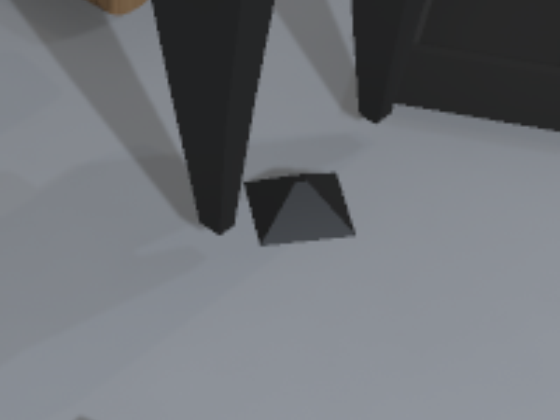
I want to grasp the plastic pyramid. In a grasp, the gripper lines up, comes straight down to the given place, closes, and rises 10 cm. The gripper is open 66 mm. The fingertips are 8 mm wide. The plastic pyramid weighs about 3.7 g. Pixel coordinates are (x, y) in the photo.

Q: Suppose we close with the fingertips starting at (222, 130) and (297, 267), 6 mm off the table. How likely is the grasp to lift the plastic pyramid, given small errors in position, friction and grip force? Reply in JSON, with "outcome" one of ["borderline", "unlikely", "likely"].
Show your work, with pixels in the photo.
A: Way in: clear.
The fingers overlap it by 1 mm from their tips.
They meet a corner or a slope.
That's too steep for friction to hold.
Answer: {"outcome": "unlikely"}
